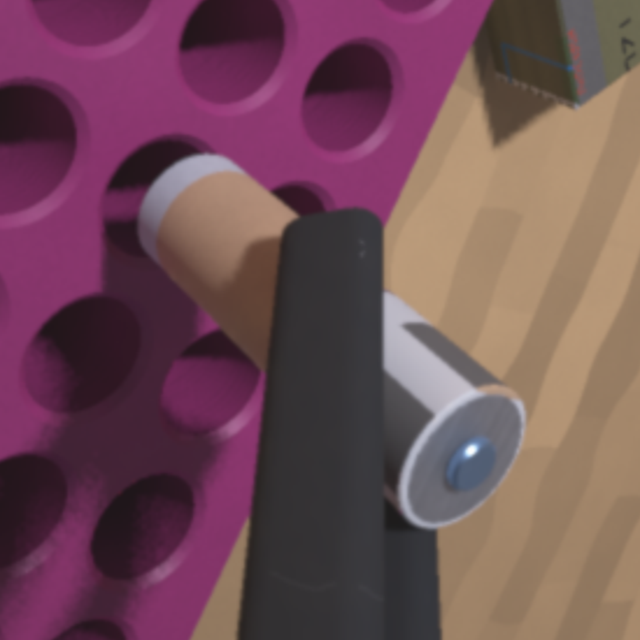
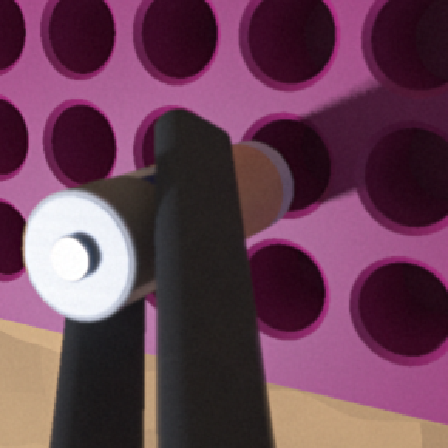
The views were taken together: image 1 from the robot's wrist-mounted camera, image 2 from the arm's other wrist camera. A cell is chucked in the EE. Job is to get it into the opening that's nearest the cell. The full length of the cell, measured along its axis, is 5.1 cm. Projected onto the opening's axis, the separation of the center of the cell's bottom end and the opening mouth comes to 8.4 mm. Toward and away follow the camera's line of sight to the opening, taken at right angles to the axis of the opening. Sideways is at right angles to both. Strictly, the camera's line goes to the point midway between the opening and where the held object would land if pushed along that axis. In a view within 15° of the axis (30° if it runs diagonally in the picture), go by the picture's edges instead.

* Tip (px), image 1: [192, 209]
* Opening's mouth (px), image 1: [164, 202]
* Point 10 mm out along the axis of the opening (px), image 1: [206, 232]
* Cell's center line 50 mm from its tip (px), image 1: [467, 459]
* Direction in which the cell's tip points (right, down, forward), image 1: [-0.59, -0.34, 0.73]
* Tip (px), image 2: [250, 185]
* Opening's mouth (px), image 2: [284, 166]
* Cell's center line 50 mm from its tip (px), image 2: [75, 256]
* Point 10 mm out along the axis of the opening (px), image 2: [257, 175]
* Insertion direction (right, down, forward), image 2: [0.50, -0.16, 0.85]
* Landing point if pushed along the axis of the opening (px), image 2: [273, 177]
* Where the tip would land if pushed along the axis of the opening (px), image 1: [157, 184]
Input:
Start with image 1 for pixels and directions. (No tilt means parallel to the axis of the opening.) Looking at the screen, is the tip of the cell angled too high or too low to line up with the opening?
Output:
Too high
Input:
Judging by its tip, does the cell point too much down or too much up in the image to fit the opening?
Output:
up
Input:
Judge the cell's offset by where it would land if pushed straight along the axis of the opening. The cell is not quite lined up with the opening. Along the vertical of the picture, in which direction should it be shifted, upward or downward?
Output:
Downward
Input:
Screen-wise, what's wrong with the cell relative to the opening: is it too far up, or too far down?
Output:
It's too far up on the screen.
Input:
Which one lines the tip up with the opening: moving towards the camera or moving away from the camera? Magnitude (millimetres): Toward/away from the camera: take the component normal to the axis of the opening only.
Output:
Away, 2.5 mm
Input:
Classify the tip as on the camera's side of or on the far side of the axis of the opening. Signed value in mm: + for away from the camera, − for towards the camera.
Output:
-2.5
